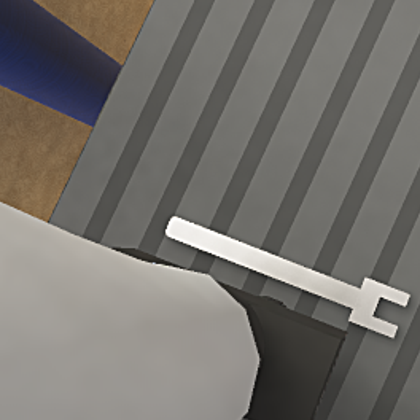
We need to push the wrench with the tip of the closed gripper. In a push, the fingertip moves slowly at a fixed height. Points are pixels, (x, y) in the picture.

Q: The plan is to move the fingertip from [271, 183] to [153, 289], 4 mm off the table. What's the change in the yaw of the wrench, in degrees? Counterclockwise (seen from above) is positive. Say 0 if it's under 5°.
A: 29
